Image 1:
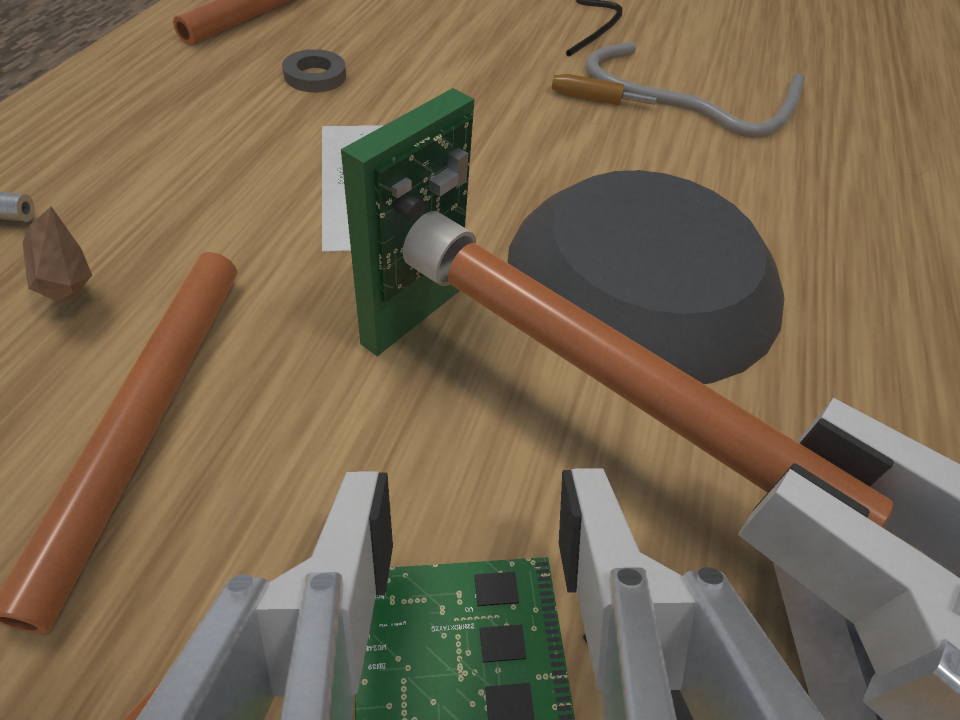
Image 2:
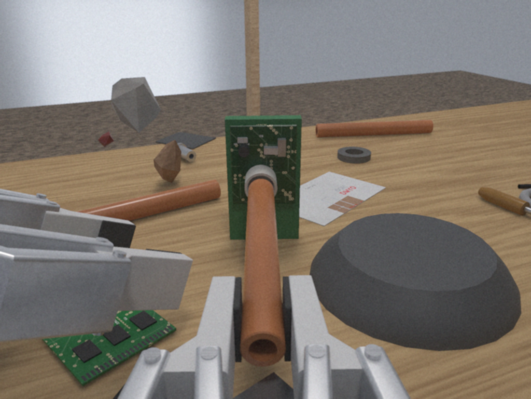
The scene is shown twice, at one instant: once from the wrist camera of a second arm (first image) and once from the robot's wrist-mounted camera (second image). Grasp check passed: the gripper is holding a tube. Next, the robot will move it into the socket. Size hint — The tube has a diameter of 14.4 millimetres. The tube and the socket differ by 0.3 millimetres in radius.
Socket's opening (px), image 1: (456, 259)
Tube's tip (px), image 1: (463, 264)
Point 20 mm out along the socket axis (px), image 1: (508, 292)
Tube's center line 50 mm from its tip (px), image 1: (602, 352)
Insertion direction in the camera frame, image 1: [-0.77, -0.53, 0.35]
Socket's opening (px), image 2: (260, 188)
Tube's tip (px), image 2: (261, 190)
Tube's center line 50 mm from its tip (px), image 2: (261, 233)
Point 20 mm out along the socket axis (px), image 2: (261, 203)
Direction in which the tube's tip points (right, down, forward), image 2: [-0.01, -0.41, 0.91]
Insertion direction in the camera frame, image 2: [-0.02, -0.41, 0.91]
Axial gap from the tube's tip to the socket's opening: 2.9 mm
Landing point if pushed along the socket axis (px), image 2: (260, 188)
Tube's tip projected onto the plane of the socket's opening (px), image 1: (456, 259)
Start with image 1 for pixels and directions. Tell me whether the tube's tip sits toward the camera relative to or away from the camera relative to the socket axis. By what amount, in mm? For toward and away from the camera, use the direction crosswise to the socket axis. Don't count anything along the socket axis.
Away, 0.1 mm
